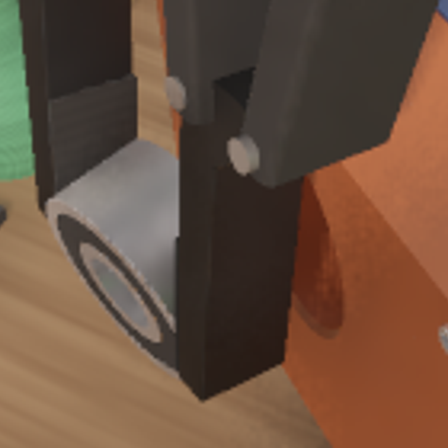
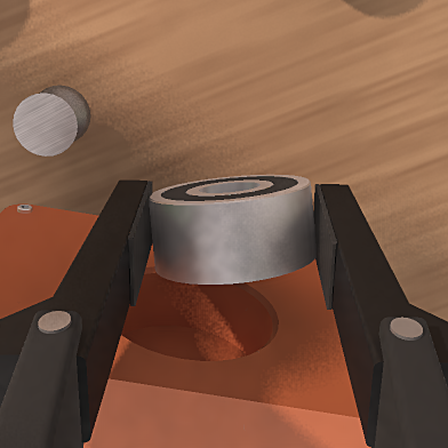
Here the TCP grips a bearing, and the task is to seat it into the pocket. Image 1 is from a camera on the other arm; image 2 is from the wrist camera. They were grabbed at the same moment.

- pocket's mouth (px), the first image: (287, 223)
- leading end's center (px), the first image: (200, 231)
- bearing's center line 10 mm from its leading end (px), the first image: (152, 268)
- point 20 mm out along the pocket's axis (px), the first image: (172, 266)
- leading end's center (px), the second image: (236, 258)
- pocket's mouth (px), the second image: (191, 306)
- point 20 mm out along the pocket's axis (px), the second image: (205, 225)
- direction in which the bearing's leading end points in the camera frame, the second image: [0.09, 1.00, 0.02]
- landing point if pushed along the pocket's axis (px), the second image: (227, 305)
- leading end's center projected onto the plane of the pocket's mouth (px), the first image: (267, 206)

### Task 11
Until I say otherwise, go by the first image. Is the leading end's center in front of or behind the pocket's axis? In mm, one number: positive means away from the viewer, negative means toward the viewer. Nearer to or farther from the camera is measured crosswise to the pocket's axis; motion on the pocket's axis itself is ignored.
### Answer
8.3

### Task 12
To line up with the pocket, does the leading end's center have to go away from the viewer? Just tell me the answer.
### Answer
no

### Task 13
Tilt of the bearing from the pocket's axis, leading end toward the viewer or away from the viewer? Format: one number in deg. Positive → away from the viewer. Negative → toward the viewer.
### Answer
4

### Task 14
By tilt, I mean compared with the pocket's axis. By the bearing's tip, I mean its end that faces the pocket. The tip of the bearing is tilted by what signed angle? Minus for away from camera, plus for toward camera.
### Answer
-4°

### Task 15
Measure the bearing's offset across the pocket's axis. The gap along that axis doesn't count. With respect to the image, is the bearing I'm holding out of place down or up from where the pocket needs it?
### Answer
up

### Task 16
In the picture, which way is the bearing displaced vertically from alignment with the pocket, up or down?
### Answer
Up

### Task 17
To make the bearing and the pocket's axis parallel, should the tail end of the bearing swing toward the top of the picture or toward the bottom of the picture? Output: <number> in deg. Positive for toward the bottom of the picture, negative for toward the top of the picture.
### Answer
-17

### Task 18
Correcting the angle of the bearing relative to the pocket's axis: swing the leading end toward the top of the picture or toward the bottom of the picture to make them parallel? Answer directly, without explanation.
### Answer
down

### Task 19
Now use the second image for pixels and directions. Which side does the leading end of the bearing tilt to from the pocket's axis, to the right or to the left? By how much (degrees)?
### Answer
15 degrees right

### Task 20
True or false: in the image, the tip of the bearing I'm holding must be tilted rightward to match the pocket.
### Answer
False
